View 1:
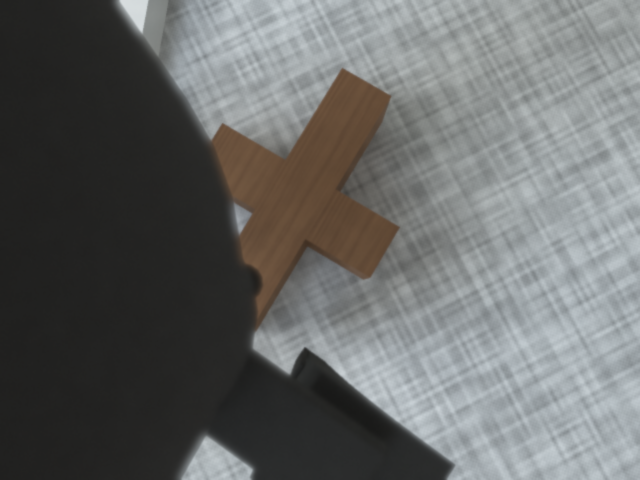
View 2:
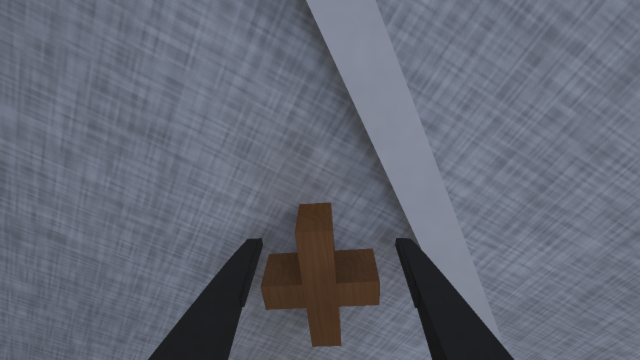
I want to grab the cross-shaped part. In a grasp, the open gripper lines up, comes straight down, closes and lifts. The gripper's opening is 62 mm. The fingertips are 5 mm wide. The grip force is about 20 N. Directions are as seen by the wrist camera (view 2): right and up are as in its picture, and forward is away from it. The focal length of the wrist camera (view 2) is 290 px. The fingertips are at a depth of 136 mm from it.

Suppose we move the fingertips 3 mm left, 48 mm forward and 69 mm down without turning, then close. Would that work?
No.

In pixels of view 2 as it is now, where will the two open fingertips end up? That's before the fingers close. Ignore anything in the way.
(272, 334) and (370, 335)

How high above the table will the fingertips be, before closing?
14 mm

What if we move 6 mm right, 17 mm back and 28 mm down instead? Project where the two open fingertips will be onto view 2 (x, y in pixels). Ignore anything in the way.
(268, 318) and (420, 319)

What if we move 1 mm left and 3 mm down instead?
(260, 248) and (393, 248)

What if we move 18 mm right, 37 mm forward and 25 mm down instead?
(305, 269) and (410, 269)
